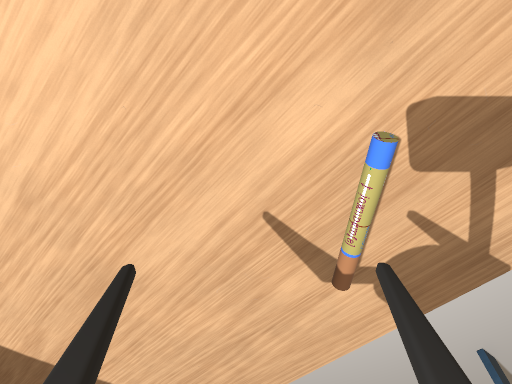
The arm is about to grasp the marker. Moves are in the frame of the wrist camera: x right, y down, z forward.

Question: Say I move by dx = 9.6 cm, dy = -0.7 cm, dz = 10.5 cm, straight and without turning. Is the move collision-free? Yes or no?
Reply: Yes

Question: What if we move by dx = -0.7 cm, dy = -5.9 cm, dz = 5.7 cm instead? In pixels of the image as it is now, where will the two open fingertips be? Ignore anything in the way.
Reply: [158, 145] and [330, 144]

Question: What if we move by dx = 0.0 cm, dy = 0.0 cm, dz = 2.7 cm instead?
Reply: [154, 256] and [356, 255]

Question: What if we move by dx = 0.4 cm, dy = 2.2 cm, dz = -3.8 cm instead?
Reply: [103, 369] and [435, 366]

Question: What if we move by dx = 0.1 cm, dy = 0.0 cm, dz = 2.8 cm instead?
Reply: [157, 255] and [358, 254]
